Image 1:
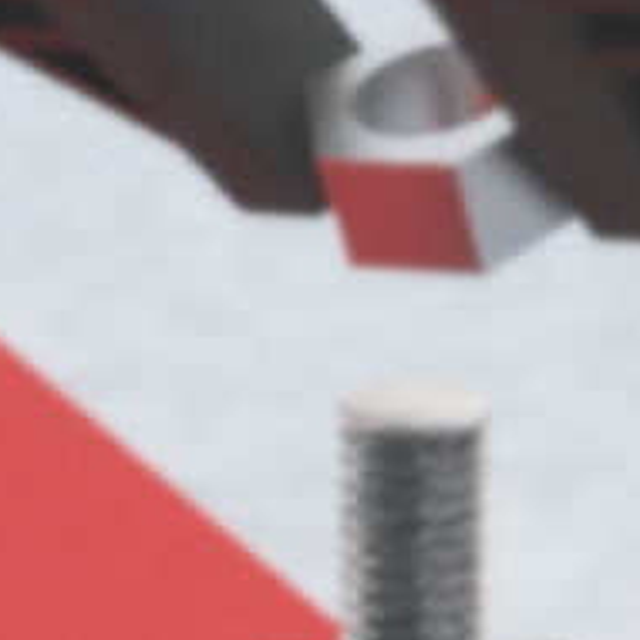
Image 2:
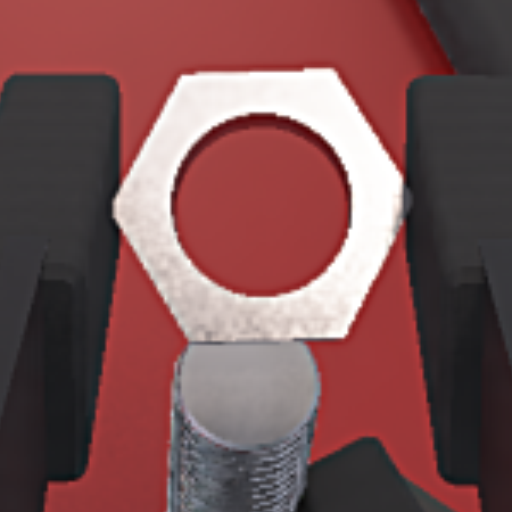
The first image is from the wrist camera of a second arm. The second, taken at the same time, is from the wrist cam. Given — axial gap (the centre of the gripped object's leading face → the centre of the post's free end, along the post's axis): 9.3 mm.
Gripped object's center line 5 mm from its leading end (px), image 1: [445, 118]
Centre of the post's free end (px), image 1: [415, 400]
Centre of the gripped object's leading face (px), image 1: [466, 201]
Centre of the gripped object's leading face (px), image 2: [261, 214]
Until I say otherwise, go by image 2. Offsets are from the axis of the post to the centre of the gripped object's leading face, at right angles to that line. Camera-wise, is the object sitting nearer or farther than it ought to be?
farther
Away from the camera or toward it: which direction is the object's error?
Away from the camera.
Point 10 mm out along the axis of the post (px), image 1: [415, 206]
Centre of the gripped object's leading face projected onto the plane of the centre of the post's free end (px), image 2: [253, 294]
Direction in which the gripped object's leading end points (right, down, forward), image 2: [0.02, 0.25, 0.97]
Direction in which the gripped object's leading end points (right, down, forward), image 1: [0.23, 0.78, 0.58]
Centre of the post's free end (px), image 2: [247, 379]
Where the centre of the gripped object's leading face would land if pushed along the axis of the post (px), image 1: [464, 375]
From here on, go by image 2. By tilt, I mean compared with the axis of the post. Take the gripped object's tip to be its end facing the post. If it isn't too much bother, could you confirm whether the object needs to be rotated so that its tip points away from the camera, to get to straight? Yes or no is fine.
No
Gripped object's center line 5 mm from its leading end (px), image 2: [262, 206]
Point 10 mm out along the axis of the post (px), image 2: [257, 296]
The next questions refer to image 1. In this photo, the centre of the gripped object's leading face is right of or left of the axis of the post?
Right
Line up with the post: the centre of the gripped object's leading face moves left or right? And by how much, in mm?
Left, 2.5 mm
